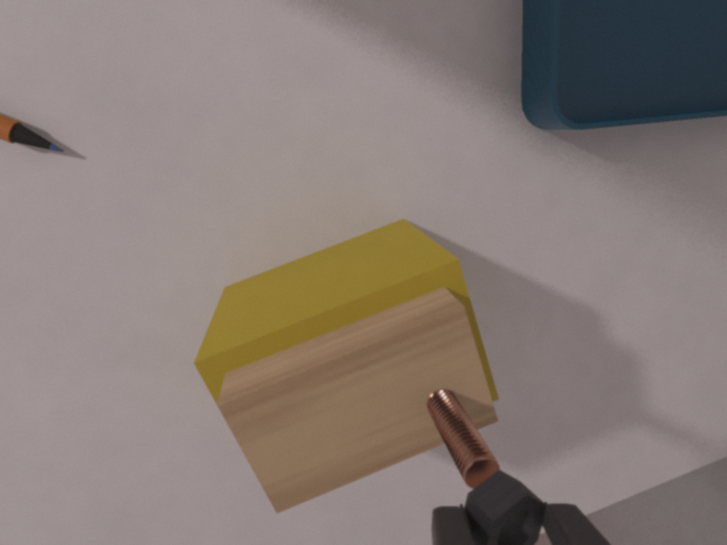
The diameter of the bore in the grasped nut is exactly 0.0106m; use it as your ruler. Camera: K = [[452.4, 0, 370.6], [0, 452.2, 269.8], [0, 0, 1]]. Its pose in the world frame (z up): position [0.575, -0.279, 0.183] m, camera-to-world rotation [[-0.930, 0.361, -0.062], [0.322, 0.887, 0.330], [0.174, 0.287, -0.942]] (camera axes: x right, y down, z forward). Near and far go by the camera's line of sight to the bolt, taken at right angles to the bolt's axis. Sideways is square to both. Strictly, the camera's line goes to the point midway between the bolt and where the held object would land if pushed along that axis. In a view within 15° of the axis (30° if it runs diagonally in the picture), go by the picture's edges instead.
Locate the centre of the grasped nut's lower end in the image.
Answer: (489, 503)
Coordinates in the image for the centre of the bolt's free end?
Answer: (482, 474)
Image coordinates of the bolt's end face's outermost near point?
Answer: (475, 461)
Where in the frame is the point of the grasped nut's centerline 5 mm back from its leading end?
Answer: (504, 519)
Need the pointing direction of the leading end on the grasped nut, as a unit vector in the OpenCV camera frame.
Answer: [-0.45, -0.26, 0.85]
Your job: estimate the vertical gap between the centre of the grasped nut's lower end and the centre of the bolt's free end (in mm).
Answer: 9.0 mm
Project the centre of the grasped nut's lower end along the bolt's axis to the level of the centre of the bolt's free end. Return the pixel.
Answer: (474, 475)
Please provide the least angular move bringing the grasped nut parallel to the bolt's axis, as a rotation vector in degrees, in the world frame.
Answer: [6, 16, 0]
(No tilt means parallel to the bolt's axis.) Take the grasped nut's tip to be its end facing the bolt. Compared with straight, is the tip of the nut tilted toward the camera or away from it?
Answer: The tip is tilted 8° toward the camera.
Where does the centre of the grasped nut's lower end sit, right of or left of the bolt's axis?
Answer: left
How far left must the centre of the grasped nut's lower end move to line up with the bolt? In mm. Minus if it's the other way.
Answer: -1.9
